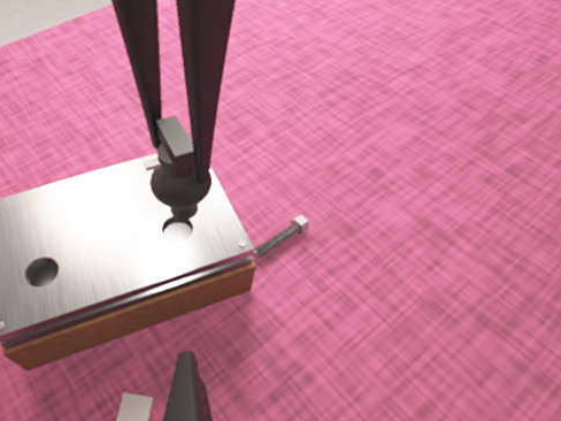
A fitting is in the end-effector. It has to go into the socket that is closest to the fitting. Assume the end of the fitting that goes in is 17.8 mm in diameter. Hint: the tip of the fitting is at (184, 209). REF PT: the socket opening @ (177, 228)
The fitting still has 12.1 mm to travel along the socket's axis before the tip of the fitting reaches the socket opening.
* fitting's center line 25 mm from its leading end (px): (181, 180)
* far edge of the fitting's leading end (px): (183, 200)
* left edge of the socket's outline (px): (162, 229)
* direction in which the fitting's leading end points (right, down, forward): [0.07, 0.63, 0.77]
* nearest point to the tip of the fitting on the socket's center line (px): (175, 216)
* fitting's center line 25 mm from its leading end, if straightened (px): (182, 183)
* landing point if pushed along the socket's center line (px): (185, 221)
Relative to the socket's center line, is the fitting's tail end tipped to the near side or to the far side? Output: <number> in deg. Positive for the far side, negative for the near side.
6
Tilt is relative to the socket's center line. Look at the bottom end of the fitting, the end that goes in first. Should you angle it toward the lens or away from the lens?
away
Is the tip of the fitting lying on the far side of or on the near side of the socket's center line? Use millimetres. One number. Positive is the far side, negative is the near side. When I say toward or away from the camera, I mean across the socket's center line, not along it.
5
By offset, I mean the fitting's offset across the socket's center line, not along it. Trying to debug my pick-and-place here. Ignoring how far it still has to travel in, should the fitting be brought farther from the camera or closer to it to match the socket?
Closer
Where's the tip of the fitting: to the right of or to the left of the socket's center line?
right
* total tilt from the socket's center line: 6°
